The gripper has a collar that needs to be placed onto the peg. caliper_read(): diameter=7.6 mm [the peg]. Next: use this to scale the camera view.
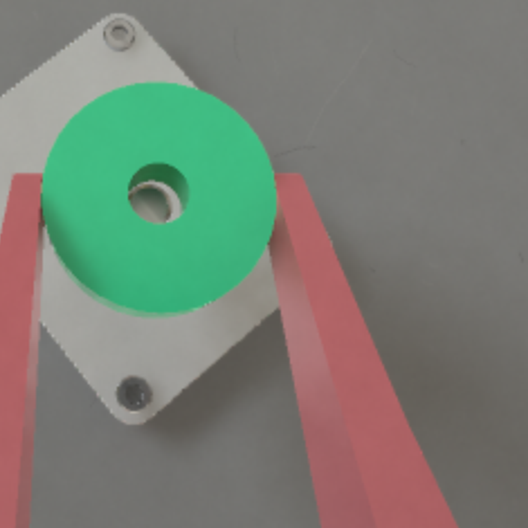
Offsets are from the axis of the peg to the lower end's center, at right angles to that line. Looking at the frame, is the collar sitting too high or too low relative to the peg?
Too low
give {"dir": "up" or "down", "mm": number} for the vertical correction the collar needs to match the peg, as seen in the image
{"dir": "up", "mm": 0.9}
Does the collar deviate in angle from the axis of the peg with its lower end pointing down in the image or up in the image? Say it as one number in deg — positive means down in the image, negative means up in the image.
0
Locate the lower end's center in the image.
[152, 208]
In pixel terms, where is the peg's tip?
[149, 206]
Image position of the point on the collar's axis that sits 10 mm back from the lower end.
[157, 196]
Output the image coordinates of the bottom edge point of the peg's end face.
[149, 224]
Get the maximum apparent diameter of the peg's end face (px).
38 px
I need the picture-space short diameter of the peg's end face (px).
37 px
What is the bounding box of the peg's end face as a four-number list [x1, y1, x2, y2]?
[130, 187, 168, 224]
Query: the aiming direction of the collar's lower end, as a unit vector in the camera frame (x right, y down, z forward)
[0.00, 0.28, 0.96]
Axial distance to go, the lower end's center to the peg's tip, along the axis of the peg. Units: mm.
Unclear when looking along the axis: probably 0 to 6 mm. A look from the side would settle it.
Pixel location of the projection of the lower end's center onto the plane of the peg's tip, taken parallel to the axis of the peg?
[151, 211]
